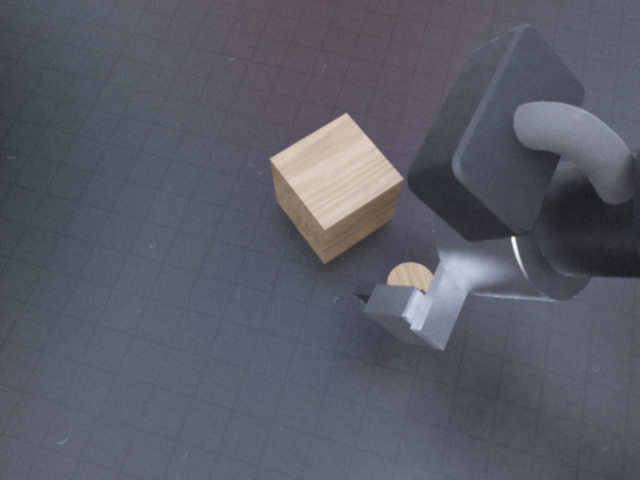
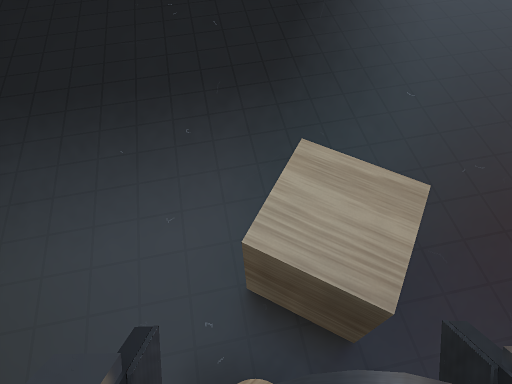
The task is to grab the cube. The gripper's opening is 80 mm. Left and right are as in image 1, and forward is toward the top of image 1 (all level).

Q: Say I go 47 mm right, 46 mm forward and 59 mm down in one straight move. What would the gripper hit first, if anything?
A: The cylinder
